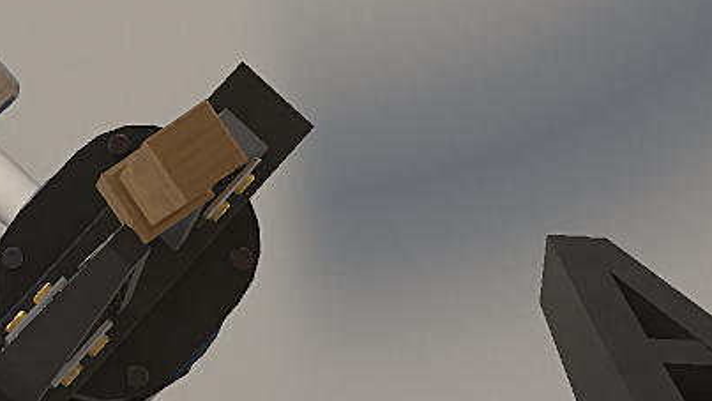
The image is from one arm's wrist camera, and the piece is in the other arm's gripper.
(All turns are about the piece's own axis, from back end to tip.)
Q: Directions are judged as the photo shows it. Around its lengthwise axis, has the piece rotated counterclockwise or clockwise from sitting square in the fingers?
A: clockwise
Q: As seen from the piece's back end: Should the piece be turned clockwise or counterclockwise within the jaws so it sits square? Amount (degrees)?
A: clockwise, 13°
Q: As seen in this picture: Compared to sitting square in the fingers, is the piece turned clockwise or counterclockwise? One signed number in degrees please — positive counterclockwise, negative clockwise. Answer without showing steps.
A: -13
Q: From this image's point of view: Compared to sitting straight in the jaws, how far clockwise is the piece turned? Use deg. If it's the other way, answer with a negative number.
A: 13
